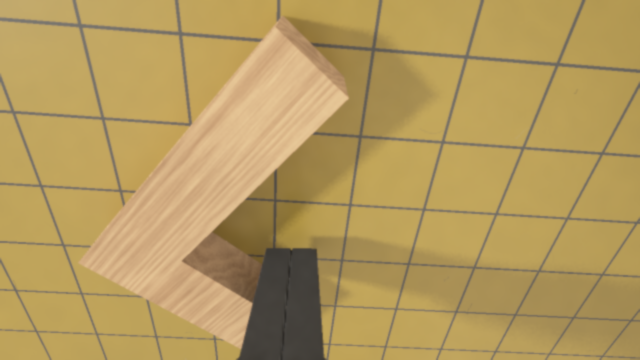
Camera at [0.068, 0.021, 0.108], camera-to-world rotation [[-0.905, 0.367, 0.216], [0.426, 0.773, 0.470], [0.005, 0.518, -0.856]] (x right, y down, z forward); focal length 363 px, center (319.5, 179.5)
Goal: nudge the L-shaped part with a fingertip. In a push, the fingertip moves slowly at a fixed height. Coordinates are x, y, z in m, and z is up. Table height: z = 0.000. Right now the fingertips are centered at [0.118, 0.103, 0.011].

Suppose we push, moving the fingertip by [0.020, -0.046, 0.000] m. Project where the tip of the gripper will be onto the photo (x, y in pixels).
[169, 191]

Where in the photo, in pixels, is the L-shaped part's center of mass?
[209, 213]

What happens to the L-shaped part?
It slides along with almost no turn.

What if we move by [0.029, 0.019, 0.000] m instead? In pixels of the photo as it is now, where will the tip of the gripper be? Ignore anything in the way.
[250, 320]
